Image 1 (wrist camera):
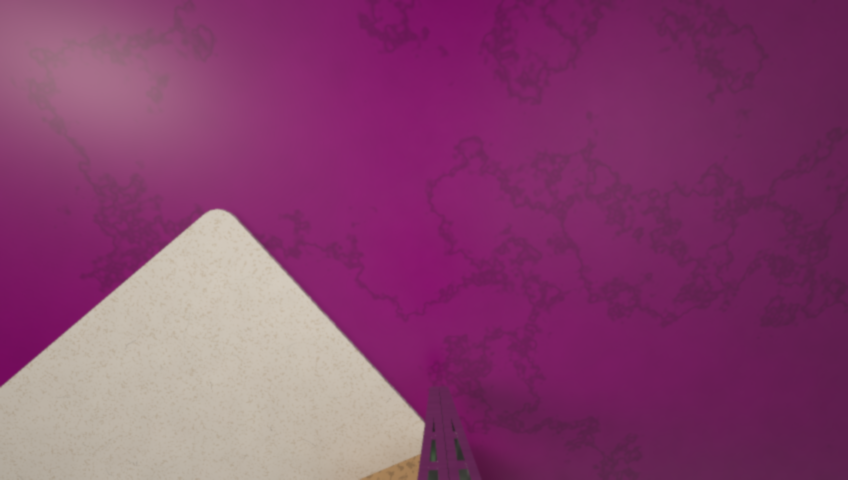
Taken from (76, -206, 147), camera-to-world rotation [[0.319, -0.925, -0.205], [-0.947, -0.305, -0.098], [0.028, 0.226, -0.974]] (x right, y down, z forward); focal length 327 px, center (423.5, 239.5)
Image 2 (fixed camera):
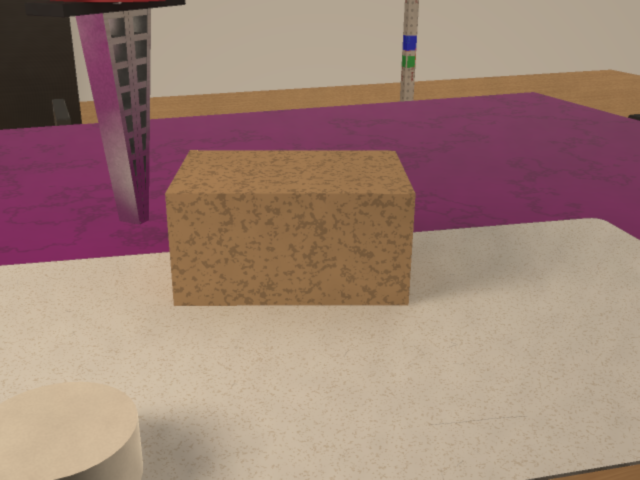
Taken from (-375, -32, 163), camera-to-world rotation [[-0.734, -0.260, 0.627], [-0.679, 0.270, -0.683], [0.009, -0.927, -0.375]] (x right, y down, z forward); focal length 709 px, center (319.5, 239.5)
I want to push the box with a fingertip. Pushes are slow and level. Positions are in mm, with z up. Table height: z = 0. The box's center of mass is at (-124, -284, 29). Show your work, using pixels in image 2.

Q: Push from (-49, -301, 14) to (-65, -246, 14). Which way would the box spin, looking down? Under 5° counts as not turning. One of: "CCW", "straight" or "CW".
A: Center of mass: (292, 222)
Path: (226, 210) to (170, 240)
Looking along the push, its line passes 67 mm right of the center of mass.
Pushing on the right turns it counterclockwise.
Answer: CCW
